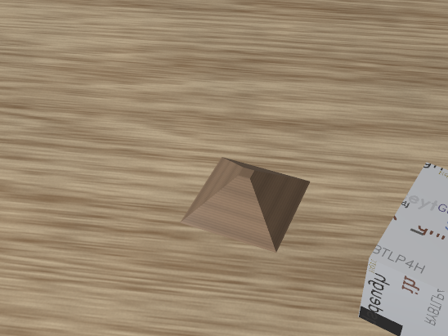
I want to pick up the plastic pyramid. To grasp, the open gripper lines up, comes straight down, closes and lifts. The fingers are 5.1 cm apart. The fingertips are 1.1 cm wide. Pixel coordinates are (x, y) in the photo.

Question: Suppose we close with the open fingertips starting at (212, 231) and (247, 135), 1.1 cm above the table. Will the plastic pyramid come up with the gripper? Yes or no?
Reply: No
